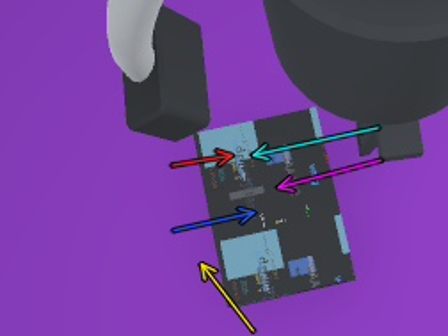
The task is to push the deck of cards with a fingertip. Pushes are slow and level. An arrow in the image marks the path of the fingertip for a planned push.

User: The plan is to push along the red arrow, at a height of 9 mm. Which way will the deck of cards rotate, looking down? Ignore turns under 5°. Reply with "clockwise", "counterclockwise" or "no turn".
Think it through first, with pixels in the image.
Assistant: The push goes from (172, 165) to (231, 155).
In the image, it goes mostly right.
The center of mass is at (275, 208).
The push's line passes above the center of mass.
Pushing right, above the center of mass, turns it clockwise.
Answer: clockwise
